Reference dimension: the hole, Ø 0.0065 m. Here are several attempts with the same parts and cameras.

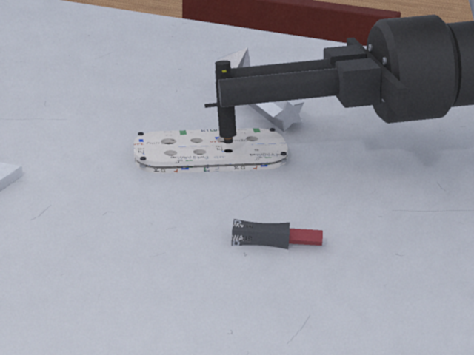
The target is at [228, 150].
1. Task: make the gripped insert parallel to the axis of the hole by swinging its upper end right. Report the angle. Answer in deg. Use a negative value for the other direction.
5

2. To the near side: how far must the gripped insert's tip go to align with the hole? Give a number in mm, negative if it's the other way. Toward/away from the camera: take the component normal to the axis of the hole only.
-3.5

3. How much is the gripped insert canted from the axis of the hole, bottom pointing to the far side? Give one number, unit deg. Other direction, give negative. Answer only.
-2

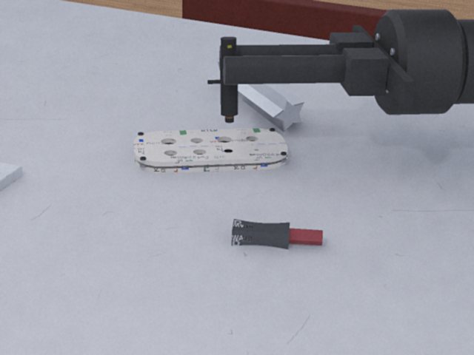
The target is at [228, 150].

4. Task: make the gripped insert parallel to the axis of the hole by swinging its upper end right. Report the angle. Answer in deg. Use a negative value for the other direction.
2

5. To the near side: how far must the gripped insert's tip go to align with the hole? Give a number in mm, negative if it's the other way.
-7.1

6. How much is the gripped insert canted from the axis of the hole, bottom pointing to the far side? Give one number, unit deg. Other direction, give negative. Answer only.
-5

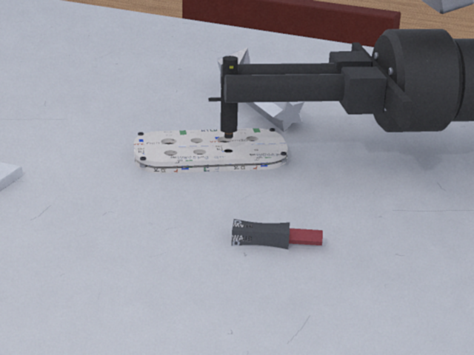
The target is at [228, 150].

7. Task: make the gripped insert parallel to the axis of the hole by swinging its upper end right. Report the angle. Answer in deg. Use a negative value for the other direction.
0

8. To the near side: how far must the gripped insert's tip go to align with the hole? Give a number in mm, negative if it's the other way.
0.0

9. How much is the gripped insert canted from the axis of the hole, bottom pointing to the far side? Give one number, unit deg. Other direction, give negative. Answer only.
0

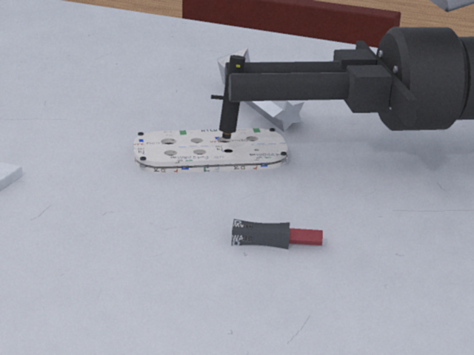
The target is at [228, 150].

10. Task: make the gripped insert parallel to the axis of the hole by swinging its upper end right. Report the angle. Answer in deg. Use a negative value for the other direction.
-6

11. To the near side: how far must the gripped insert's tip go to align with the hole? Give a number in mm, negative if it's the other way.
-3.9

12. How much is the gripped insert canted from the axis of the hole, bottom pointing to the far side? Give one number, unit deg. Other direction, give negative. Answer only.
-4

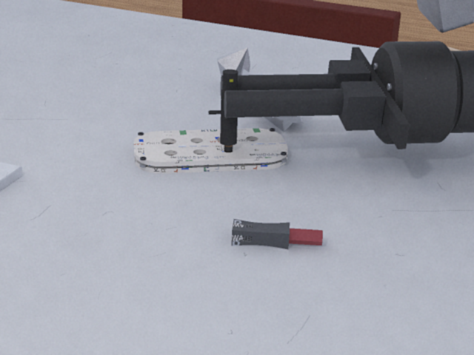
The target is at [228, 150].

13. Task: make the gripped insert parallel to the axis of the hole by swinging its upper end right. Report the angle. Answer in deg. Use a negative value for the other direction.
0

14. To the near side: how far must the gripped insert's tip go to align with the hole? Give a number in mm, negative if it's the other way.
0.1

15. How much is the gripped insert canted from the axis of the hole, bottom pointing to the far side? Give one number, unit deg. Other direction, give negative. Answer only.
0

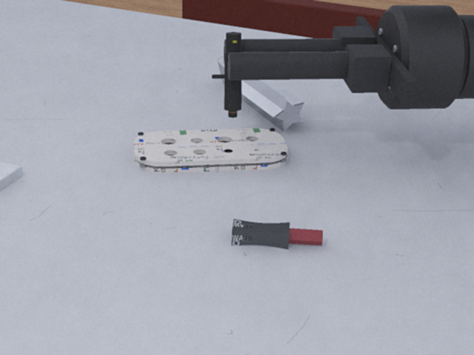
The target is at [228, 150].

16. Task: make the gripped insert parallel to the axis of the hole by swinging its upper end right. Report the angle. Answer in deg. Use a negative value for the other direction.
1

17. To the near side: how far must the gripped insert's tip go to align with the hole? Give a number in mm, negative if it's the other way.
-0.3

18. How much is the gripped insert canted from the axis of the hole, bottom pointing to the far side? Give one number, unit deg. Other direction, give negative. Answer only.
-6

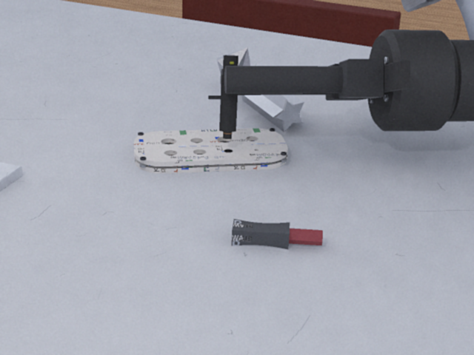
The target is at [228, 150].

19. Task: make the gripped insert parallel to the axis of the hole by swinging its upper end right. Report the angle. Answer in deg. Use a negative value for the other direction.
-1

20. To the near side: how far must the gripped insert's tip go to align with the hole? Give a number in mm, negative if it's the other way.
-0.7

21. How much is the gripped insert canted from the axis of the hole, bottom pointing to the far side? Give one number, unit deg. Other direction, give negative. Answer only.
-15

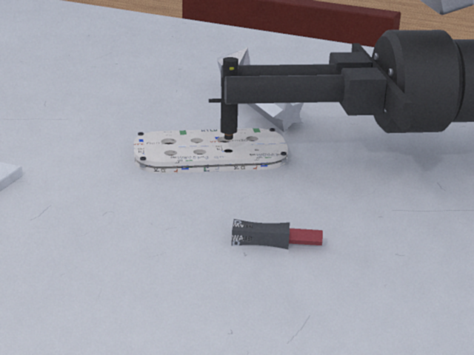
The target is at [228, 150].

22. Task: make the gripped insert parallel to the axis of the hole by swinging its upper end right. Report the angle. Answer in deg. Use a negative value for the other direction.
0

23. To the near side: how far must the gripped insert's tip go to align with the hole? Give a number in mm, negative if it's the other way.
0.0

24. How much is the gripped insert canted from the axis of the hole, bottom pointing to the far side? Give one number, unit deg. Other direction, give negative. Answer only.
0
